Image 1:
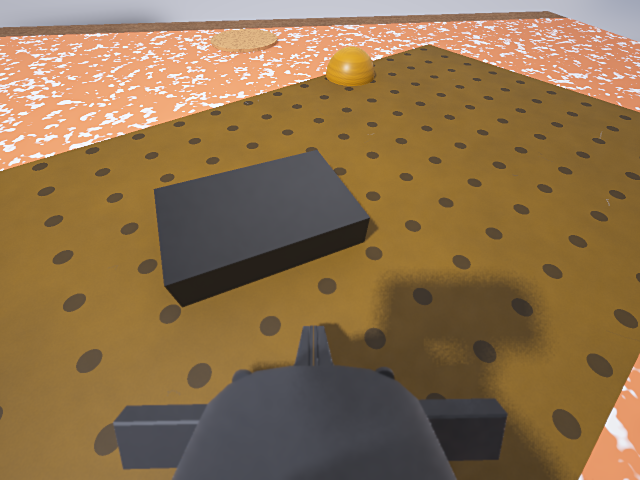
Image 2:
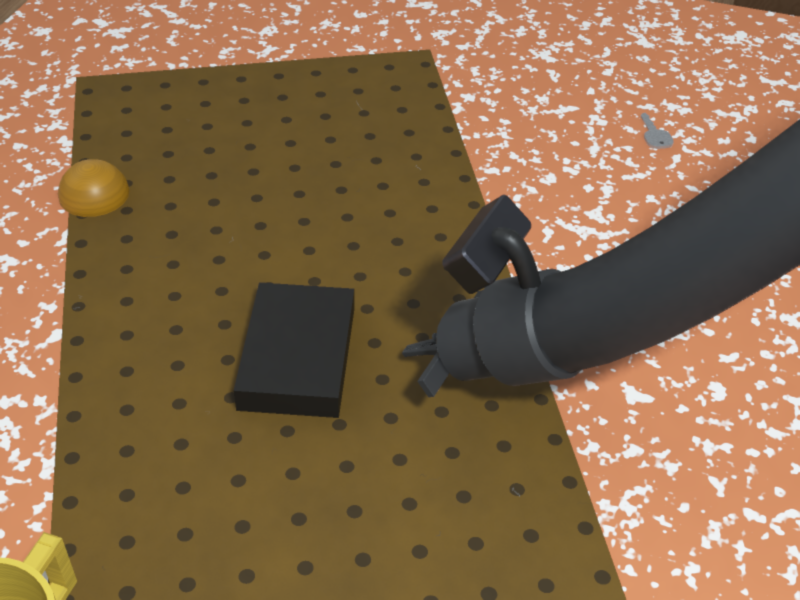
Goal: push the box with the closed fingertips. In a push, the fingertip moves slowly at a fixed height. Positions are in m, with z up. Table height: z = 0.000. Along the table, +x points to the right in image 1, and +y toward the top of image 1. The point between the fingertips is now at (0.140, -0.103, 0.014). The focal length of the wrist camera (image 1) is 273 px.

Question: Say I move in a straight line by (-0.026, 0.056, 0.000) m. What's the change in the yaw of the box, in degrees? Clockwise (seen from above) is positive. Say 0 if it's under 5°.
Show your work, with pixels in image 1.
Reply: The push goes from (313, 329) to (269, 232).
In image 1, it goes mostly up.
The center of mass is at (260, 216). Projected to the push's height, it's at (259, 212).
The push's line passes through the center of mass.
Pushing up, through the center of mass, slides it with almost no turn.
Answer: 0

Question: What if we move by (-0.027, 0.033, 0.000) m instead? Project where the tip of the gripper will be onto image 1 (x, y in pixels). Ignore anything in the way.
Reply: (261, 266)

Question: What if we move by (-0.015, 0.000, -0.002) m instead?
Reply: (280, 330)

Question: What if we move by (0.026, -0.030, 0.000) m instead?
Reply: (381, 407)

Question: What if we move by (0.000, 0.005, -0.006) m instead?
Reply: (313, 324)
